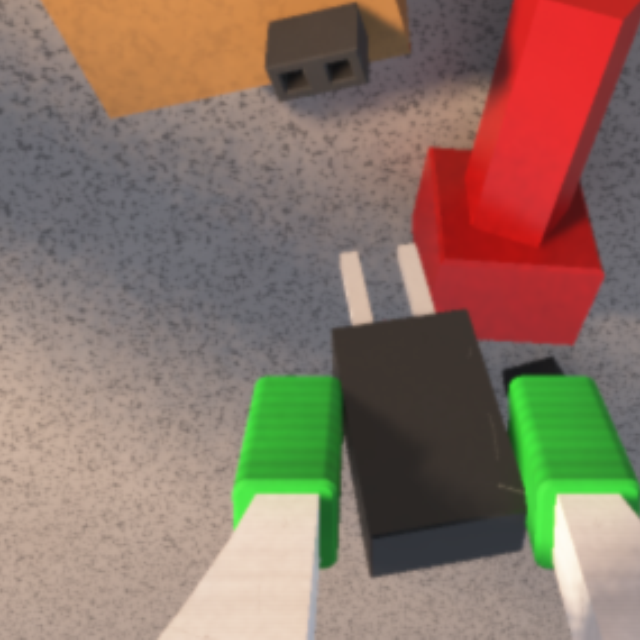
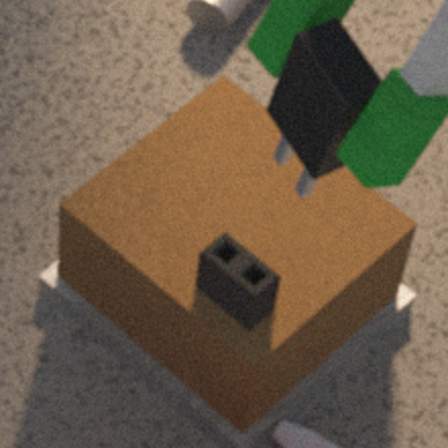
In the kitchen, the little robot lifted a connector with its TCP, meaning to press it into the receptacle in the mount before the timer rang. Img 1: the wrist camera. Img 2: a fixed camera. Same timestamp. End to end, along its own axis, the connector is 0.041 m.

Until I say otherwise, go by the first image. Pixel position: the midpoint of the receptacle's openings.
[317, 76]

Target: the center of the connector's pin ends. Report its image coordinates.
[377, 254]

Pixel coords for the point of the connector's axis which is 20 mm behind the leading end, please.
[408, 377]

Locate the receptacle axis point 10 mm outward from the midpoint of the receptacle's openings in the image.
[316, 116]

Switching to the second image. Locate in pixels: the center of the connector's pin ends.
[292, 175]

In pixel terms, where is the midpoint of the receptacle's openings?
[240, 263]

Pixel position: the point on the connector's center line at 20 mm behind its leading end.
[315, 121]

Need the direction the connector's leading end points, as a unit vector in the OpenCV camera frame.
[-0.12, 0.48, 0.87]

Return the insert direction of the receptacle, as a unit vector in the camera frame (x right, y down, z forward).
[-0.02, 0.59, 0.81]

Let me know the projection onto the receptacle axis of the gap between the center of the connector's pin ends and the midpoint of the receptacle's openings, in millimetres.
40.5

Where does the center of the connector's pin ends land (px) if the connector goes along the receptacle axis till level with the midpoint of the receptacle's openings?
[270, 290]

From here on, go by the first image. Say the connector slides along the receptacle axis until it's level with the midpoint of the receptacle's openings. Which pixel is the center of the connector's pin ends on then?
[370, 67]

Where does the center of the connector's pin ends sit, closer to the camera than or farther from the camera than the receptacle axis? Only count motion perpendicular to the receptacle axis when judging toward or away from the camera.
Closer

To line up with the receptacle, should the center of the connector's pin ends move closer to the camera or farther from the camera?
Farther

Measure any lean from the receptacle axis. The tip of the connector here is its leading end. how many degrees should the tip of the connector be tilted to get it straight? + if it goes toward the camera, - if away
+2°

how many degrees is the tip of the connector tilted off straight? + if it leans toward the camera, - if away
-2°

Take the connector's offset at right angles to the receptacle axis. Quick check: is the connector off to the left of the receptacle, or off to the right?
It's off to the right.

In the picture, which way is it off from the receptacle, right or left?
right

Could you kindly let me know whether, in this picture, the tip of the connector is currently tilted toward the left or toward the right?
The tip is tilted toward the left.

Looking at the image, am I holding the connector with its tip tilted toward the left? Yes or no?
Yes

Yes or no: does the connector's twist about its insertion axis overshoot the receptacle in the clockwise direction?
Yes

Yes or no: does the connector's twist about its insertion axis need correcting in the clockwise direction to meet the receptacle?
No

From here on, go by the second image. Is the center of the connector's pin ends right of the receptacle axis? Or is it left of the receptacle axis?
Right

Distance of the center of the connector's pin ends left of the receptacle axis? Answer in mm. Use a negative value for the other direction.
-7.3

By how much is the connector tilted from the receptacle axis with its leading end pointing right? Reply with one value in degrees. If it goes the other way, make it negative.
-7
